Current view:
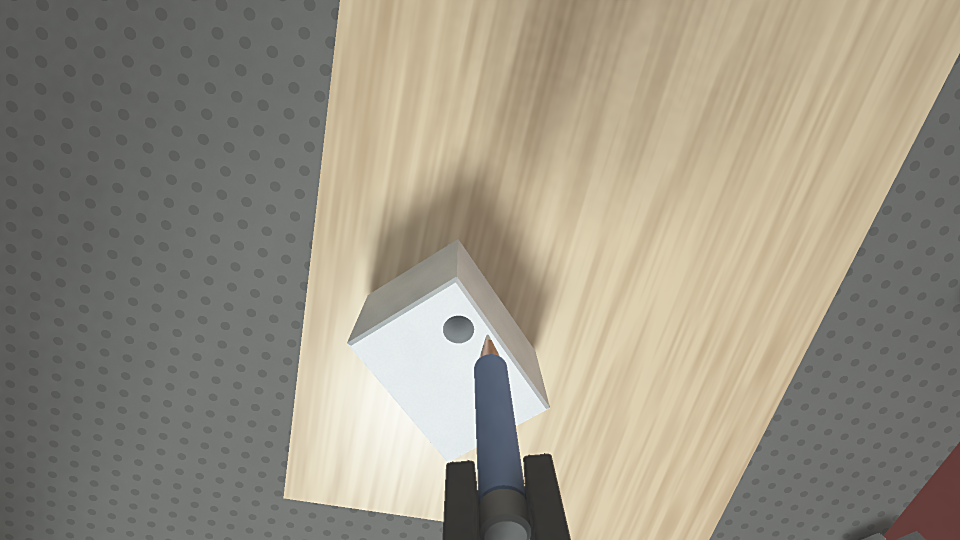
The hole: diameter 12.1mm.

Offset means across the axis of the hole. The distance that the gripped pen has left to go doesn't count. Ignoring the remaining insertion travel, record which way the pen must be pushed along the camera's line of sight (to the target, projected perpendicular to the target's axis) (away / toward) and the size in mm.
Away, 3.2 mm

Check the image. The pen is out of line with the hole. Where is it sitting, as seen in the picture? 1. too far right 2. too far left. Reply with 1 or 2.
1

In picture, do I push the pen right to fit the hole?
No

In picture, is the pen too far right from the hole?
Yes
